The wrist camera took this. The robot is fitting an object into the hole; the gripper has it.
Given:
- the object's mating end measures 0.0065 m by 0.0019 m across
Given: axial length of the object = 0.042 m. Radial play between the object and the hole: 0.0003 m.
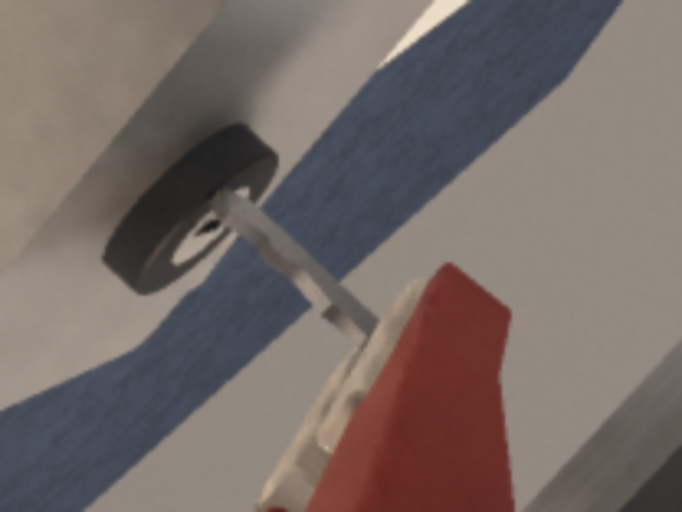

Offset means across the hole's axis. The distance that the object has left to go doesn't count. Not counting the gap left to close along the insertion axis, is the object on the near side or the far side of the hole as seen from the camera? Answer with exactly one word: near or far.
near

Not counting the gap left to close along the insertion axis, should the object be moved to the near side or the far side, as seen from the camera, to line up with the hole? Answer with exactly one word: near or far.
far

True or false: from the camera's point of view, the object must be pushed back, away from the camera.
True

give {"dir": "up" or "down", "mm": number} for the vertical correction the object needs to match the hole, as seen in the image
{"dir": "down", "mm": 3.0}

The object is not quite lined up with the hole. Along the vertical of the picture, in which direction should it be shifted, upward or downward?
Downward
